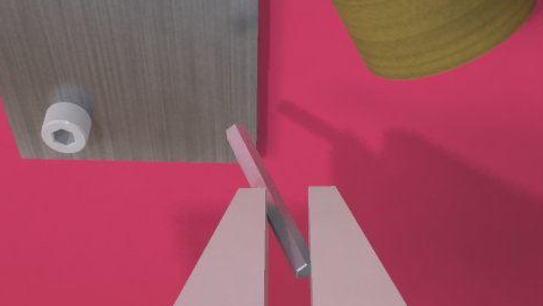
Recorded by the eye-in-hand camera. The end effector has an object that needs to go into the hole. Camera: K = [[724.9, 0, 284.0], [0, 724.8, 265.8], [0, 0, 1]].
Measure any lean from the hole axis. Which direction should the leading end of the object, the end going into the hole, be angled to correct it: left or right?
right
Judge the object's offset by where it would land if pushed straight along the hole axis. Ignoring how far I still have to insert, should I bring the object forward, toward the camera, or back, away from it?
I should bring it back.
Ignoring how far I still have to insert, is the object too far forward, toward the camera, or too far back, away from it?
It's too far forward.
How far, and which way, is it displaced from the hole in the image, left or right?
33.5 mm right
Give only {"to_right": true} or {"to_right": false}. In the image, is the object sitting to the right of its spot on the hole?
{"to_right": true}
